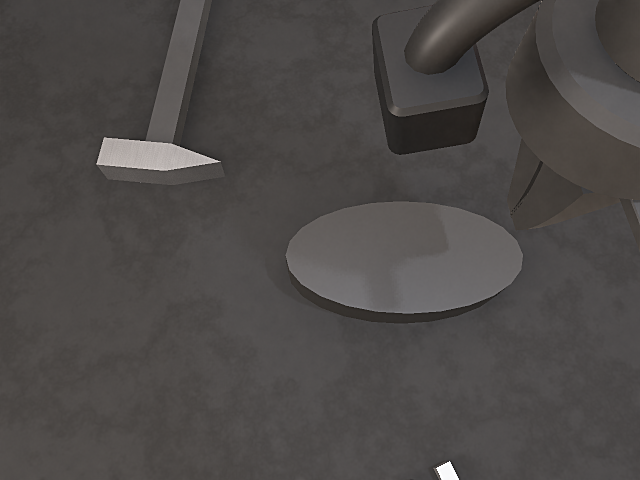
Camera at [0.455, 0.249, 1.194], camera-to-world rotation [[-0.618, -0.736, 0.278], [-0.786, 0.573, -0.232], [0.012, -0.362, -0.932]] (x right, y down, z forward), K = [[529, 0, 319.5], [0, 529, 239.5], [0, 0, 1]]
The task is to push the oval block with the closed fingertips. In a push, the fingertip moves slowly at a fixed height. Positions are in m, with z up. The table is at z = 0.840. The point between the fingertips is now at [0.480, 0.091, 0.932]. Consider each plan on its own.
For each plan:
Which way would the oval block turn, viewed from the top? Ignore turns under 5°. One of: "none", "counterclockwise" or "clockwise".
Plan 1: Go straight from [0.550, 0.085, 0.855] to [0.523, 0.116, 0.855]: none
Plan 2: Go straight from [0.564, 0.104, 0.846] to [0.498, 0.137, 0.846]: none
